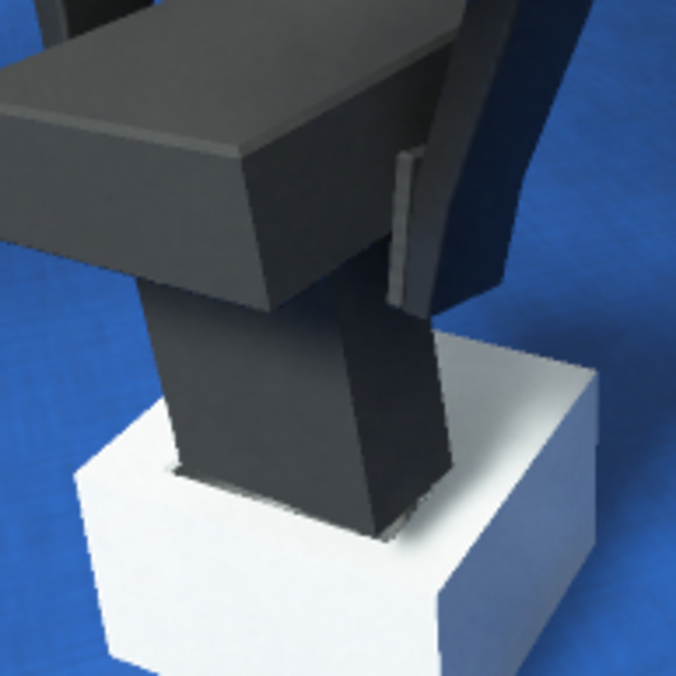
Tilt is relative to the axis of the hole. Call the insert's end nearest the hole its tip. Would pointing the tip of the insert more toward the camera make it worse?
Yes
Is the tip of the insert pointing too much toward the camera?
Yes
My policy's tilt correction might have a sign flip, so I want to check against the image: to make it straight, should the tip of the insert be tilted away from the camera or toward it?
The tip should be tilted away from the camera.
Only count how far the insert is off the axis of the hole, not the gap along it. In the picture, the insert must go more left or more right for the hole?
More left
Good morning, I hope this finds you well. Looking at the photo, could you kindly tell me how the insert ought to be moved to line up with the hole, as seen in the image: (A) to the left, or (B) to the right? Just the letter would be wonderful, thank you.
A
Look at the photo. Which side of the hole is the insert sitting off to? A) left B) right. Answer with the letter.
B
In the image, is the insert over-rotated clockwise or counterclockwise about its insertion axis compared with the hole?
clockwise
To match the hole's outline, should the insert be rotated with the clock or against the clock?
against
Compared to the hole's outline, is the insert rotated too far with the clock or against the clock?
with
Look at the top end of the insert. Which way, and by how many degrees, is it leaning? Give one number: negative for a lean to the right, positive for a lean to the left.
+4.5°
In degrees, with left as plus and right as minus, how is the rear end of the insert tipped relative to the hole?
+4.5°
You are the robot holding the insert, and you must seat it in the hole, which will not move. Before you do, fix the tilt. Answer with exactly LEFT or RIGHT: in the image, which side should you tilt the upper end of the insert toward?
RIGHT
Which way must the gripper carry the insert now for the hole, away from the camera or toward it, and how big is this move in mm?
Away from the camera, 9 mm.
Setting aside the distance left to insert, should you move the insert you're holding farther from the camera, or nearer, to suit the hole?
Farther
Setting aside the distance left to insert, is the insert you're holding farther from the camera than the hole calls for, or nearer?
Nearer
